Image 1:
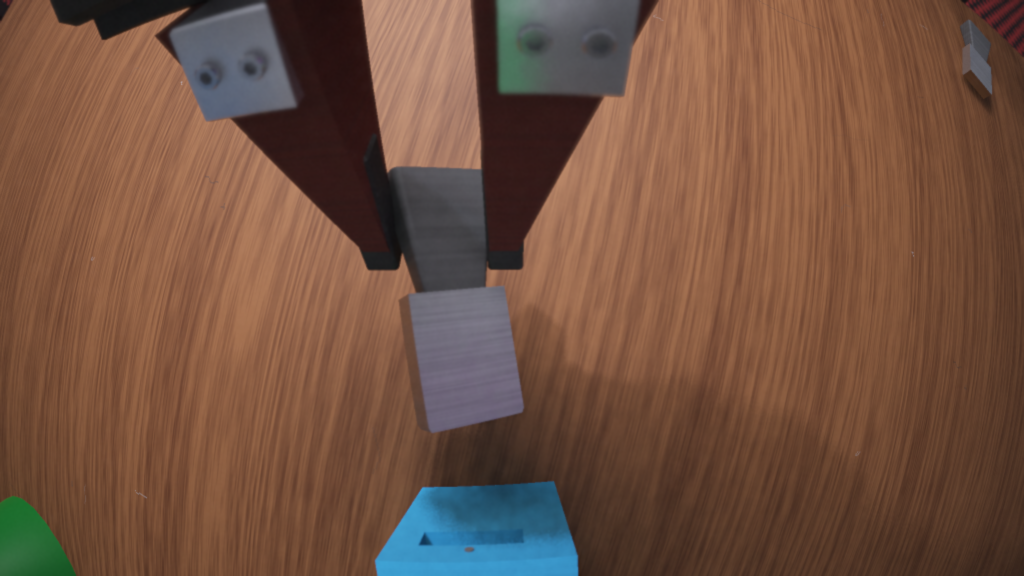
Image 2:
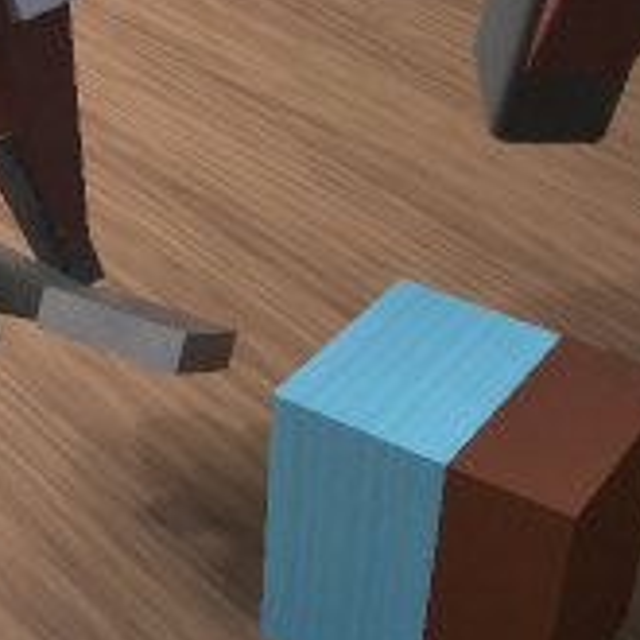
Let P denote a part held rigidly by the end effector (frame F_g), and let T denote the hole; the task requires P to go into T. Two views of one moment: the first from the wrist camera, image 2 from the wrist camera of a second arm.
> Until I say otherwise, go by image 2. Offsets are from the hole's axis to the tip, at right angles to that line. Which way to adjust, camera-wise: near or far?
Near.

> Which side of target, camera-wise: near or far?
Far.

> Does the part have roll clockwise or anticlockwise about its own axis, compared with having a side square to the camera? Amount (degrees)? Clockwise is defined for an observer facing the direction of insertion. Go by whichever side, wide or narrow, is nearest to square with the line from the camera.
10° clockwise

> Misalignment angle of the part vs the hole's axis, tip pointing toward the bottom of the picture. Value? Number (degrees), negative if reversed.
-3

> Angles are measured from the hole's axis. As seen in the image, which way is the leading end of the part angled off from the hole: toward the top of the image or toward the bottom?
top

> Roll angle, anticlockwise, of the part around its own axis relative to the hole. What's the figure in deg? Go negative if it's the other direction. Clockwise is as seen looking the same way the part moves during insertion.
30

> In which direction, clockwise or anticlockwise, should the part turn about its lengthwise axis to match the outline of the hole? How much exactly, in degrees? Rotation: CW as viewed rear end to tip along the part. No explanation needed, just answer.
30° clockwise

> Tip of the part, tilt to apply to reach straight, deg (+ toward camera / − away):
4°

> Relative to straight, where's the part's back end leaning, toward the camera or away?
It's leaning toward the camera.

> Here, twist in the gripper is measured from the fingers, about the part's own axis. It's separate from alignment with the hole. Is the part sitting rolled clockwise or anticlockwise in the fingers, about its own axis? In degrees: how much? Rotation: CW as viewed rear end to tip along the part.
30° anticlockwise

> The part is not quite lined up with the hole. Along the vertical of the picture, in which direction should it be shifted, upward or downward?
Upward

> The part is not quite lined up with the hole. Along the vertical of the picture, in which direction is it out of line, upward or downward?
Downward
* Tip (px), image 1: [472, 421]
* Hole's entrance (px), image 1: [471, 538]
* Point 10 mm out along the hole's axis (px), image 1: [468, 498]
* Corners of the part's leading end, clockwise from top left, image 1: [421, 429], [506, 410], [522, 412], [432, 433]
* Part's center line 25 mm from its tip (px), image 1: [454, 312]
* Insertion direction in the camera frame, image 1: [0.07, 0.99, -0.13]
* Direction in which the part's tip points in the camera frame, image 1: [0.16, 0.98, -0.12]
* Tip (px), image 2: [207, 352]
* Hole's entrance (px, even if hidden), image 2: [332, 398]
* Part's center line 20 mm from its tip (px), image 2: [114, 320]
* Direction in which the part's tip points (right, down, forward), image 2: [0.83, 0.26, -0.49]
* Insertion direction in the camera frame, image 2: [0.78, 0.29, -0.56]
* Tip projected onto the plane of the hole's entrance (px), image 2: [337, 406]
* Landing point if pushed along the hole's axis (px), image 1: [481, 533]

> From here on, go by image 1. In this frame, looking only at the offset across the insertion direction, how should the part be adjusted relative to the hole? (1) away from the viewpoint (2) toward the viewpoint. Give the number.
2

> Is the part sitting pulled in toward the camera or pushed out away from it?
Pushed out away from the camera, 2.6 mm.
